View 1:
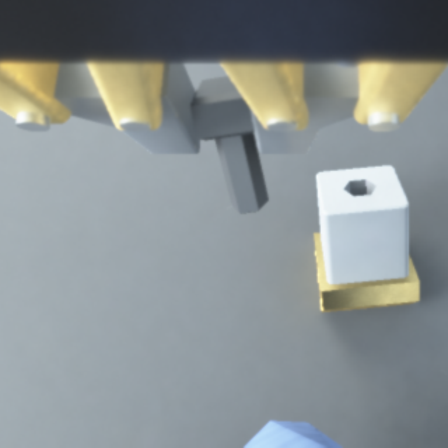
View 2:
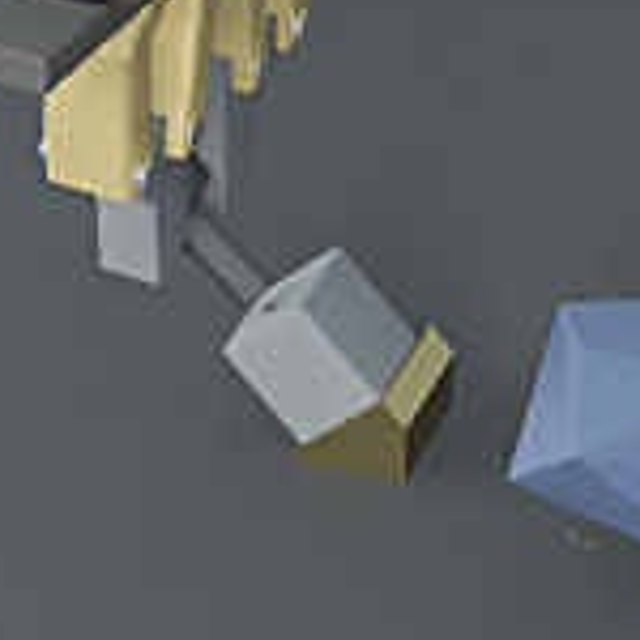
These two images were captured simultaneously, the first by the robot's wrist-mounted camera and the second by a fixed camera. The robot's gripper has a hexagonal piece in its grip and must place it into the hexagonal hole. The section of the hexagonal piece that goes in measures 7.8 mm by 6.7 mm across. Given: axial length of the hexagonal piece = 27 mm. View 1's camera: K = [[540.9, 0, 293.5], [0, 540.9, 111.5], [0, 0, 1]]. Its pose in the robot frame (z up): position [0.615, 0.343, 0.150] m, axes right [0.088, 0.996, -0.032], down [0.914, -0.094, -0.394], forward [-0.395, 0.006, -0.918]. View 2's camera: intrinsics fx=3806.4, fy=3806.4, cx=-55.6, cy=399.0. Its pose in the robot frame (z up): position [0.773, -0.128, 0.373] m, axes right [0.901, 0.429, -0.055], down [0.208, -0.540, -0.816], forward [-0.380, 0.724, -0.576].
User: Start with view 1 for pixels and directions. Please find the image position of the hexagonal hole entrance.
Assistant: [360, 187]
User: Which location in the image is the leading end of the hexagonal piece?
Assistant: [250, 203]
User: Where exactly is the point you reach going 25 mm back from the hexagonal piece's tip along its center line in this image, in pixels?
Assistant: [223, 92]
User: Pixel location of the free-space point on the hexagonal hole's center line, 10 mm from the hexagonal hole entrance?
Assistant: [358, 151]
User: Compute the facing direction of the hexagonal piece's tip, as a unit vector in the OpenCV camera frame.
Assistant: [0.17, 0.90, 0.41]
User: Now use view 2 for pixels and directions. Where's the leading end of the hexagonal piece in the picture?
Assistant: [258, 290]
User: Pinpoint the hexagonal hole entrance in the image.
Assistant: [280, 298]
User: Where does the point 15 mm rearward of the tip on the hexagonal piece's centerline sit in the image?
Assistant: [194, 223]
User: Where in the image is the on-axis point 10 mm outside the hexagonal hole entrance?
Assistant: [241, 252]
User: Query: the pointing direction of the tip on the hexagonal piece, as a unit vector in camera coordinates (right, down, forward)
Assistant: [0.68, 0.69, 0.23]
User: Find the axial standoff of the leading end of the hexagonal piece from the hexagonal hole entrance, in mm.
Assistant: 9 mm
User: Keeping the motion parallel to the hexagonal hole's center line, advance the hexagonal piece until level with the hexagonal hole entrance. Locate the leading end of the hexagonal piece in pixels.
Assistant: [296, 335]
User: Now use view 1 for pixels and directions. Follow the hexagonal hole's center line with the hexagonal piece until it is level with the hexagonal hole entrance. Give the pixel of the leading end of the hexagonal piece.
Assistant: [255, 241]
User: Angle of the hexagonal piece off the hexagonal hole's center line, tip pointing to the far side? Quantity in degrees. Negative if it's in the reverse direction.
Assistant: 0
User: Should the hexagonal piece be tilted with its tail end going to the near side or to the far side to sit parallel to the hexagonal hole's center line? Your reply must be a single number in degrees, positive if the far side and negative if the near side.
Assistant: 0
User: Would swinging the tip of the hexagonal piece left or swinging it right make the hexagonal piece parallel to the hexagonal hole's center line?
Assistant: left
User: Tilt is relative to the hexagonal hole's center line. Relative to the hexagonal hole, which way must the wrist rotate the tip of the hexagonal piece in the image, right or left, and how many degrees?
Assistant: Left, 5 degrees
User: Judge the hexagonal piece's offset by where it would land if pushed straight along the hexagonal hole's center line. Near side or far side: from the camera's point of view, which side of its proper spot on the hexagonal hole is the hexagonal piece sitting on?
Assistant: Near side
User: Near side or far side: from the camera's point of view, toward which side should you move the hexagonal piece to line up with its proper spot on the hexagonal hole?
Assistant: Far side
